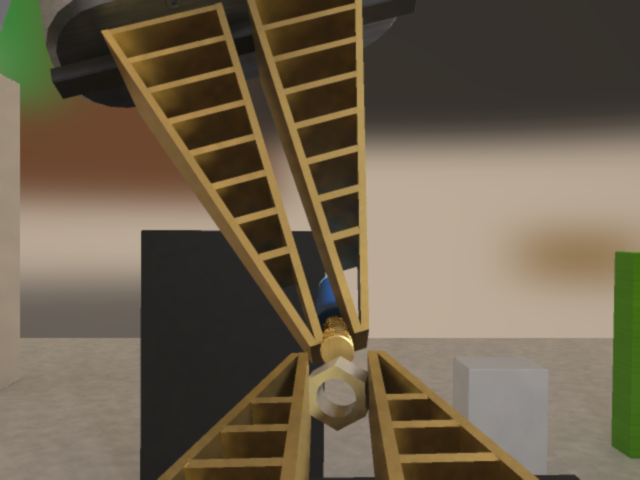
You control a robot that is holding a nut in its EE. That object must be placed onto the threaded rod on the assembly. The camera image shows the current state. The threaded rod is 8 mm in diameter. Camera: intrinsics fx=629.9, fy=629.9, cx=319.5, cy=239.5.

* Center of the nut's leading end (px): [341, 387]
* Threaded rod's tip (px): [337, 352]
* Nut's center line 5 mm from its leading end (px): [337, 395]
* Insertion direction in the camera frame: [0.01, -0.04, 1.00]
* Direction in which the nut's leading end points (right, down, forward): [0.22, -0.13, 0.97]
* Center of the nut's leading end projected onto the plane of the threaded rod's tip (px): [341, 385]
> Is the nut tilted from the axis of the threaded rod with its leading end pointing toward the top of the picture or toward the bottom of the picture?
Up
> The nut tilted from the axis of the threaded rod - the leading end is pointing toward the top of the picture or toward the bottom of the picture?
Up
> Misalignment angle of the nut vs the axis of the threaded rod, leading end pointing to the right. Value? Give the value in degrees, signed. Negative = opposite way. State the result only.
12
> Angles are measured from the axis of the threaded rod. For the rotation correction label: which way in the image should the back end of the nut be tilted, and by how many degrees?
Right, 12°
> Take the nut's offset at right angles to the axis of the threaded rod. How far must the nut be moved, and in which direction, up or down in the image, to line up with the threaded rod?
7.5 mm up
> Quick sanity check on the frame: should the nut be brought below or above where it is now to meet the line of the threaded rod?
Above
